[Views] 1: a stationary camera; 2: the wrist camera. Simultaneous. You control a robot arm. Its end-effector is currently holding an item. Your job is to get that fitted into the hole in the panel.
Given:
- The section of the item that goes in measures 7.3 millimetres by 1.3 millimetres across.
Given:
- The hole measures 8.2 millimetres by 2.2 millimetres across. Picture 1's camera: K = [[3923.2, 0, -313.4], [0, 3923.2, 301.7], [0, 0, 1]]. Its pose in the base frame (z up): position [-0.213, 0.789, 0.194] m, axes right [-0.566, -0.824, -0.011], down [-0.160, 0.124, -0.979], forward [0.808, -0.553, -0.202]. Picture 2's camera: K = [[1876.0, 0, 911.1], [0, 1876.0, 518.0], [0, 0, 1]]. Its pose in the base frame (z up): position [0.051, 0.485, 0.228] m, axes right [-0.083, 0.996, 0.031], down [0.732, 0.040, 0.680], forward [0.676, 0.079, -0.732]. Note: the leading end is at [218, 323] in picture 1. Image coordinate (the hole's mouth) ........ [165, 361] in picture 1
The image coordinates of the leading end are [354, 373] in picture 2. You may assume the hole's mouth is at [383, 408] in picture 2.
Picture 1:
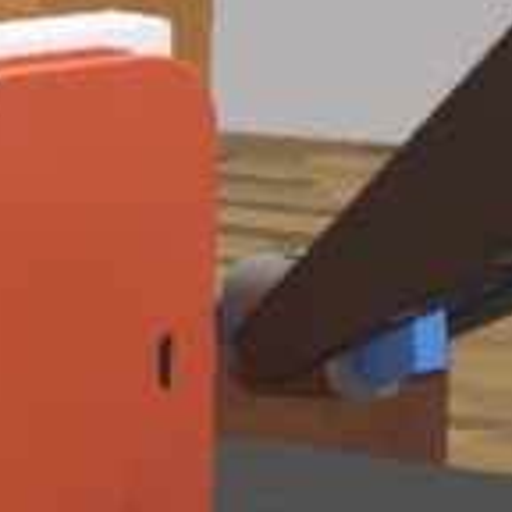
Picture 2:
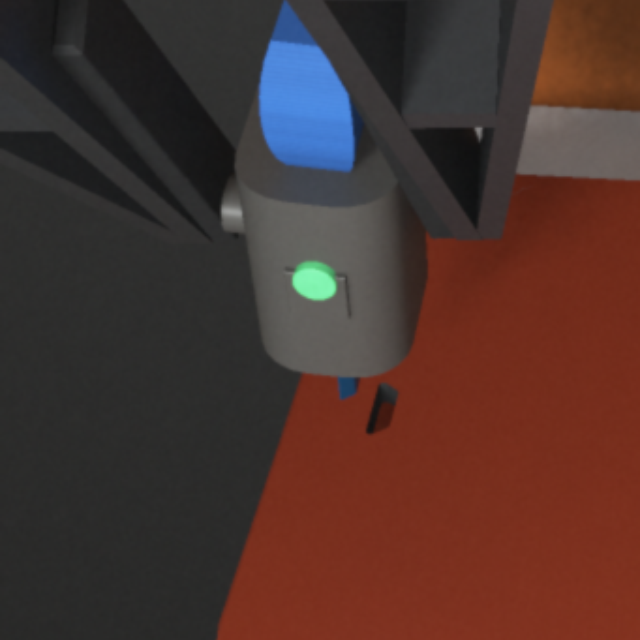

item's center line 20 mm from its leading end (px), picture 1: [314, 327]
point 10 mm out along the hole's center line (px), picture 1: [215, 374]
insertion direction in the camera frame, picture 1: [-0.57, -0.16, 0.81]
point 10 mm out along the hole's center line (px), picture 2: [372, 329]
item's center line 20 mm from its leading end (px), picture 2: [338, 218]
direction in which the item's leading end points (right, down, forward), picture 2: [-0.16, 0.61, 0.77]
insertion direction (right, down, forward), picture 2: [-0.08, 0.73, 0.68]
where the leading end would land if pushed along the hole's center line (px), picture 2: [366, 452]
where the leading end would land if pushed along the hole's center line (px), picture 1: [168, 311]
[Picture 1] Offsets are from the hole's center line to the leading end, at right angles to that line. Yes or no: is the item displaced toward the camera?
Yes
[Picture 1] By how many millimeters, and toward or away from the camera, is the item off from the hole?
1.6 mm toward the camera.
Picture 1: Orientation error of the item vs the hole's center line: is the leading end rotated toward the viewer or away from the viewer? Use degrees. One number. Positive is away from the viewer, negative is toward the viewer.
7
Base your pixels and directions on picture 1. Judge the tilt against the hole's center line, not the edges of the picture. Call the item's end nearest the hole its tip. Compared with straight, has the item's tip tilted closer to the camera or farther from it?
Farther from the camera.
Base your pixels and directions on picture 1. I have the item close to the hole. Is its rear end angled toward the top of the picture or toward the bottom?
Top
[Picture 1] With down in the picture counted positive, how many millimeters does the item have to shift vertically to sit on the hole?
6.6 mm
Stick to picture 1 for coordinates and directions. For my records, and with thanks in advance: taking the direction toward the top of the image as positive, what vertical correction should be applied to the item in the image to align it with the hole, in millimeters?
-6.6 mm
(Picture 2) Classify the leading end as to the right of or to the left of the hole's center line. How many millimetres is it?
left, 2.2 mm
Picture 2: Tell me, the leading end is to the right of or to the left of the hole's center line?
left
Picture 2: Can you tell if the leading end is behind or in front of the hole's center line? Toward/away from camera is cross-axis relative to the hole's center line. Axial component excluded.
in front
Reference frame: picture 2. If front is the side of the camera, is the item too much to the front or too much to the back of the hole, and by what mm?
Too much to the front, 6.4 mm.
